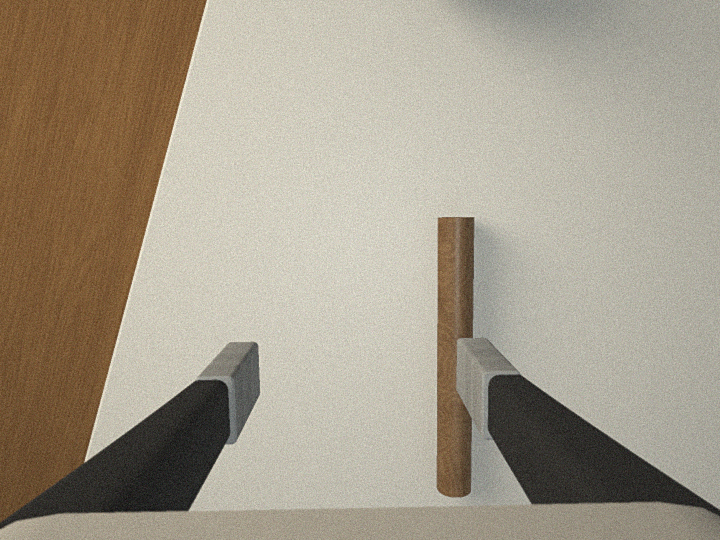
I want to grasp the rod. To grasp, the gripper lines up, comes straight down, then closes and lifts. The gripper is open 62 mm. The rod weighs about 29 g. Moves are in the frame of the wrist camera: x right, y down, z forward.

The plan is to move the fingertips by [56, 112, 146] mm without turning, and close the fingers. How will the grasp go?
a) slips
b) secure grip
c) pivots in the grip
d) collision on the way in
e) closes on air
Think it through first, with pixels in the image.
Open fingertips: [400, 514] and [506, 512]
Their height above the table: 10 mm
Way in: clear.
Between the pads: nothing. They close 8 mm to the side of it.
Answer: e
